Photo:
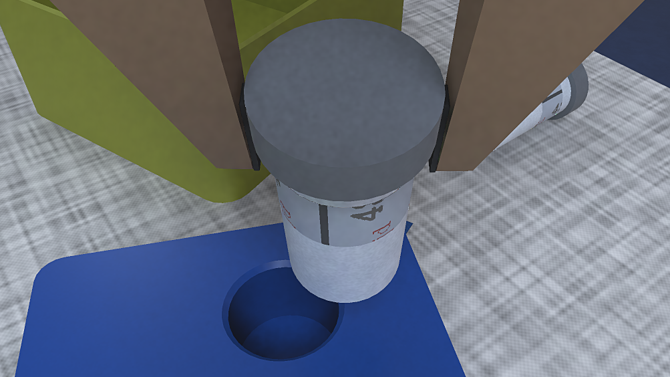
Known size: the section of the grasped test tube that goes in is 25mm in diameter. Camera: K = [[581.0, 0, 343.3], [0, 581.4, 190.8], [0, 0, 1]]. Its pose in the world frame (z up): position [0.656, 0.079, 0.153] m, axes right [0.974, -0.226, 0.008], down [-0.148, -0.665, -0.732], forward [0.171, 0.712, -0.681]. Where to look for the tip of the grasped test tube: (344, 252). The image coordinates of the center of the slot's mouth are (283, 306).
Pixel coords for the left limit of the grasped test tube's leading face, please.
(295, 256)
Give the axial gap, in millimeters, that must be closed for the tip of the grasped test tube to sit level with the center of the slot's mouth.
22.3 mm
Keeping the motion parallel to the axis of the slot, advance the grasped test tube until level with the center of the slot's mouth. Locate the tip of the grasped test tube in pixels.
(343, 310)
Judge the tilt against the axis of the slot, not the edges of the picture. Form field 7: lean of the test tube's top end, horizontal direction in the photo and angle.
Left, 1.6°
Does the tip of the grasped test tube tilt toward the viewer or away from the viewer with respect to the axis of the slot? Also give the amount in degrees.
away, 13.7°
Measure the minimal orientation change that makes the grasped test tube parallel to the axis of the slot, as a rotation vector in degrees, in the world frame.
[-13, 4, 0]
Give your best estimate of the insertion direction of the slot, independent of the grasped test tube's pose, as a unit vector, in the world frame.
[0.00, 0.00, -1.00]
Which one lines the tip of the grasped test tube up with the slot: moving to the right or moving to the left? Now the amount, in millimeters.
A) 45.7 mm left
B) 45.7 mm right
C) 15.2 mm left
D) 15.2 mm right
C
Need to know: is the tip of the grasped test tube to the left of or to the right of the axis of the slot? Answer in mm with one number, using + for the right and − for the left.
15.2
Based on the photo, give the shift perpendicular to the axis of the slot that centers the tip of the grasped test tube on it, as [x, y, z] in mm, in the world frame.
[-14.7, 4.7, 0.0]
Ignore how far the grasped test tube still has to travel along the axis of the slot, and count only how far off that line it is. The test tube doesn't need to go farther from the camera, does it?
Yes, it does.
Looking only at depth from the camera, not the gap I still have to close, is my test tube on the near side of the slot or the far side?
It's on the near side.
